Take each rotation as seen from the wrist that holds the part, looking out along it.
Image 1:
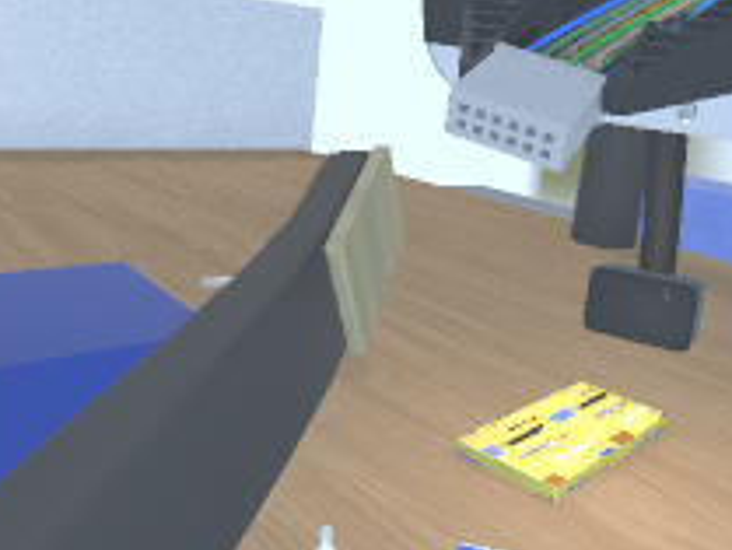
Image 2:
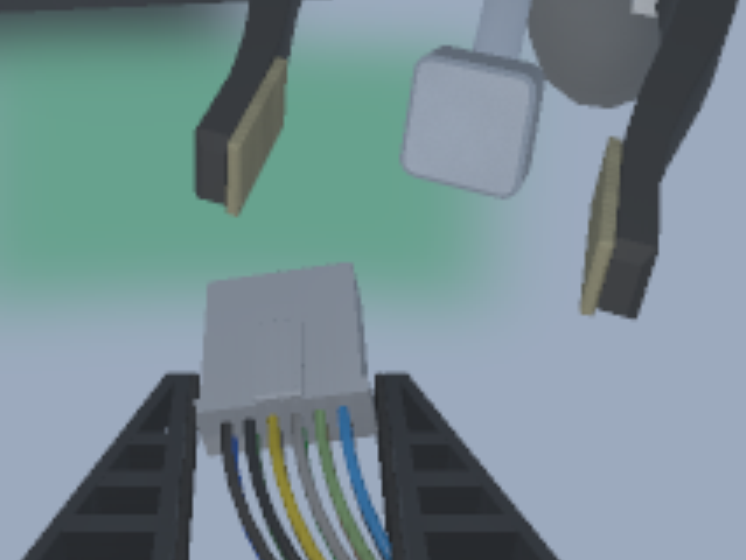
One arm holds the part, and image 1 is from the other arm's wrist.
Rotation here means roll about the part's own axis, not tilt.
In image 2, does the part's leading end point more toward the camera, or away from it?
away

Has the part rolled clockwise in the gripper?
no
